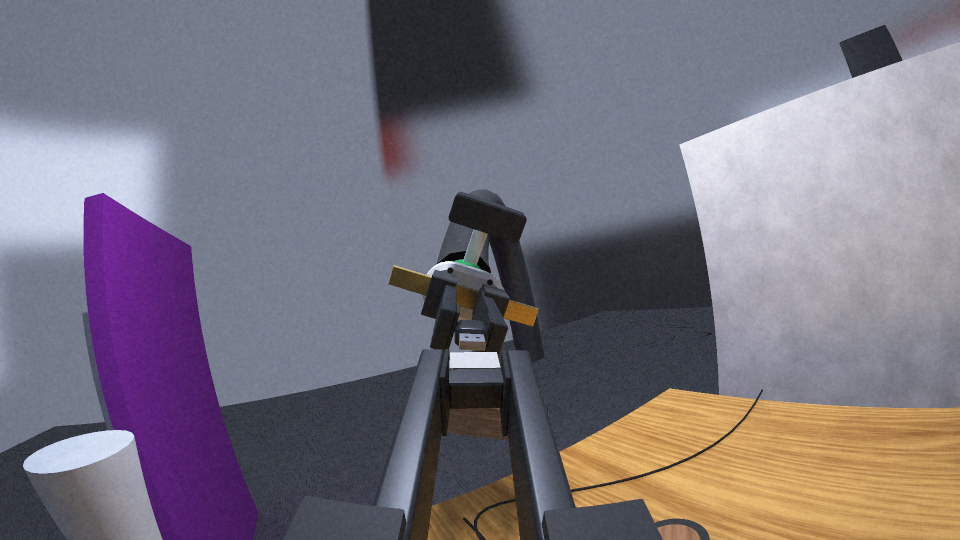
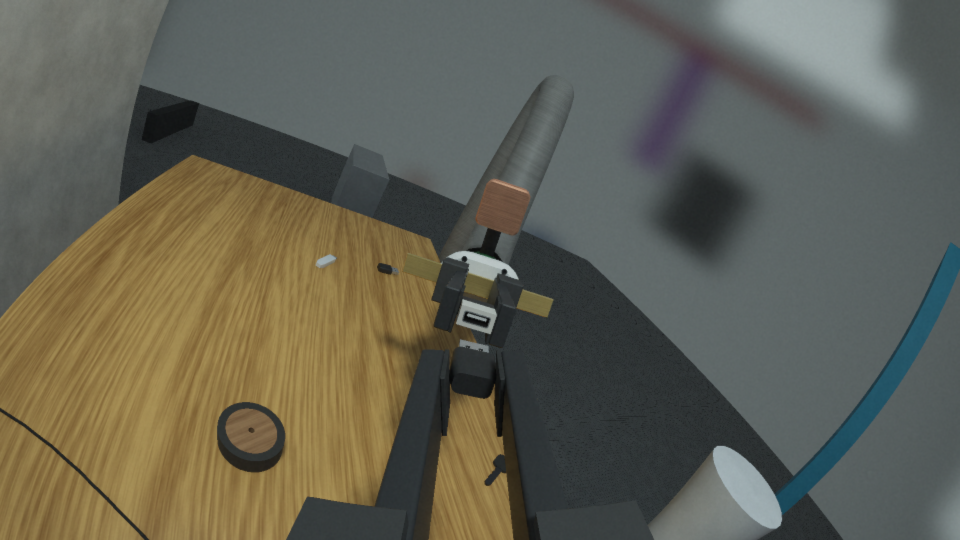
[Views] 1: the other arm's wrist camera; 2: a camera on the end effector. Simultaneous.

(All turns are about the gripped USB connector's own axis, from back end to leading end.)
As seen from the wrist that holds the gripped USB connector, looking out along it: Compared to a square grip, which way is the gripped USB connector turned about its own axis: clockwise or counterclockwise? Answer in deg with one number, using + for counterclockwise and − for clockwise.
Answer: -14

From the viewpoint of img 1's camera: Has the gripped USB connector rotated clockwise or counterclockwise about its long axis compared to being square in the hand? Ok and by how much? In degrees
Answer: counterclockwise, 14°

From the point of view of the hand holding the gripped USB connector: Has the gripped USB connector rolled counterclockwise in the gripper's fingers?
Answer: no

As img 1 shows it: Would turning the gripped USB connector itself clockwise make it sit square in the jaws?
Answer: yes
